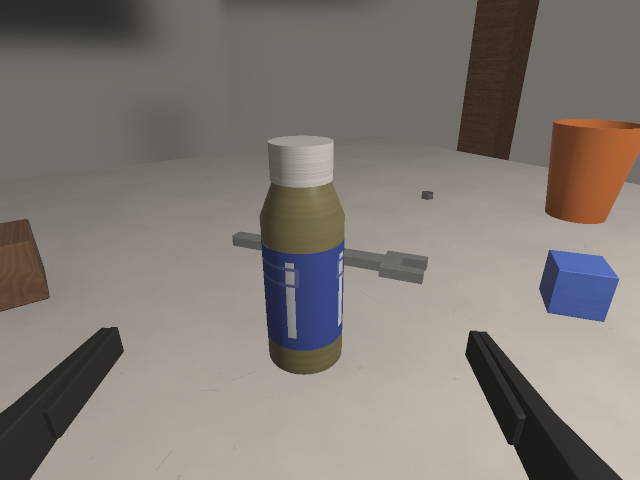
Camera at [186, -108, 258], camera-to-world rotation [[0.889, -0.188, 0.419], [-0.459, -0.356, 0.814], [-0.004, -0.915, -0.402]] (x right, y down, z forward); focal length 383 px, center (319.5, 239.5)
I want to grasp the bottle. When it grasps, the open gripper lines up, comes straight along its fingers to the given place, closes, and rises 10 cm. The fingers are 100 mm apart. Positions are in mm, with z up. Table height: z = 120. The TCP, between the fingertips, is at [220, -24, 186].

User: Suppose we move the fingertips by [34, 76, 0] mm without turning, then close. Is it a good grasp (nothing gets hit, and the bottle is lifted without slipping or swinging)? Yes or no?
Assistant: Yes

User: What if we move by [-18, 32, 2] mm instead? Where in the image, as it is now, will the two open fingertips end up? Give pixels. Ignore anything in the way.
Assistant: [57, 297] and [352, 299]

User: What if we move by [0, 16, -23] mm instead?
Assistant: [133, 365] and [420, 368]
